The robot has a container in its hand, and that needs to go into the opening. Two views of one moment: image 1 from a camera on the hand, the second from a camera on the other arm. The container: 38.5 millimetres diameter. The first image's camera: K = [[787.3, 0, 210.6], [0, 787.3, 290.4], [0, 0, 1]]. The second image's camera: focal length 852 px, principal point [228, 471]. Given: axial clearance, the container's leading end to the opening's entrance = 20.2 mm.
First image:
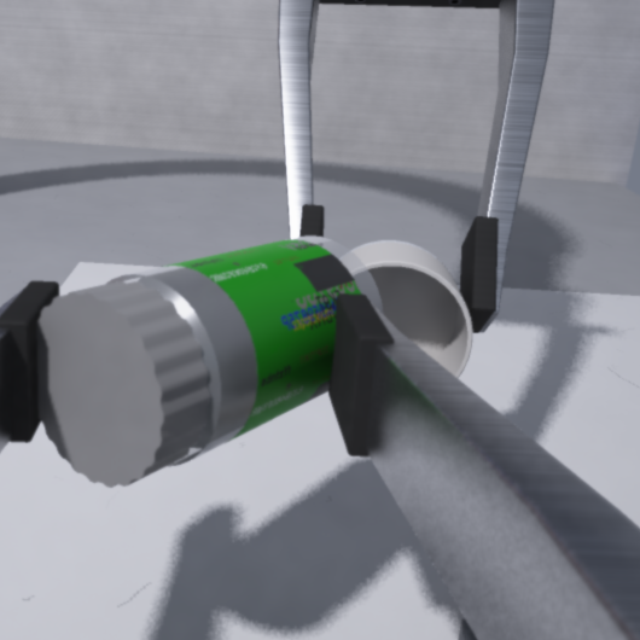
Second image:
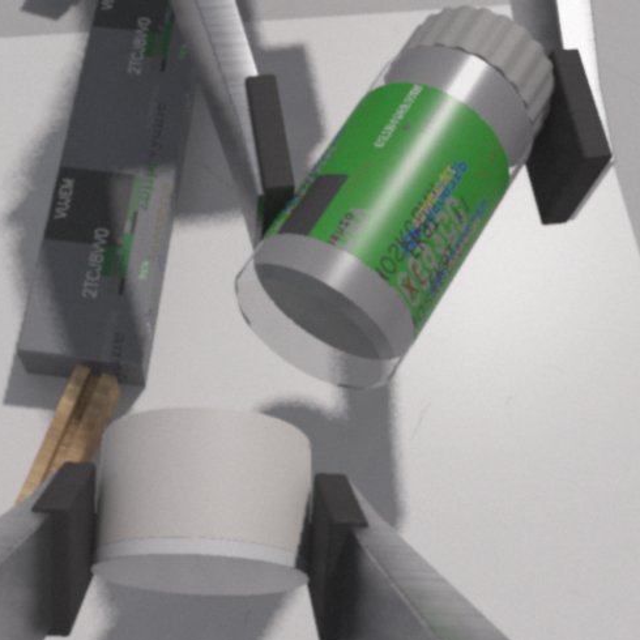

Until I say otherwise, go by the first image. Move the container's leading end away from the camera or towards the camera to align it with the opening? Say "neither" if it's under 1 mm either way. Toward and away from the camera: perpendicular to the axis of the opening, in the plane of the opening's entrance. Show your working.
The first image: leading end at [319, 310], opening at [390, 337]
The second image: leading end at [308, 336], opening at [207, 444]
Let g be the gap along the axis, d the offset away from the first image's camera, and s the offset to the right in the first image
s ≈ -18.9 mm
In the first image it looks -8.9 mm out along the axis: 0.32 g + 0.94 d + 0.12 s = -8.9
In the second image it looks 23.2 mm out along the axis: 0.94 g - 0.33 d + 0.02 s = 23.2
Solving: g = 20.2 mm, d = -13.9 mm
So: Away

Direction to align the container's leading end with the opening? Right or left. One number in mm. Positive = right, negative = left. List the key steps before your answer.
Leading end at [319, 310], opening at [390, 337]
Gap along the axis ≈ 20.2 mm
Pushed straight in, it lands at [322, 289]
Its miss has a component of 68.7 px left
Scale that way ≈ 3.64 px/mm
Offset = 68.7 / 3.64 = 18.9 mm
So: 18.9

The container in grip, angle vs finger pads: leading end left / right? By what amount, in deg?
39 degrees right

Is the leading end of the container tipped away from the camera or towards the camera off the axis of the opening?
Away
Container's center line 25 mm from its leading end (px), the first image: [260, 330]
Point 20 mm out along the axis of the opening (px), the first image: [393, 362]
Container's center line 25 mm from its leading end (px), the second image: [367, 246]
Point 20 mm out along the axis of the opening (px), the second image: [211, 358]
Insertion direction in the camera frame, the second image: [-0.04, 0.95, -0.30]
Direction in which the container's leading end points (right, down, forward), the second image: [-0.53, 0.81, -0.25]
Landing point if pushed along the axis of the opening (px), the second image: [306, 428]

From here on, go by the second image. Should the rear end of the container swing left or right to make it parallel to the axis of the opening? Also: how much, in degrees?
30 degrees left

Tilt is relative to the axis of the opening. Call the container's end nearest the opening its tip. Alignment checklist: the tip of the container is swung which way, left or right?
left
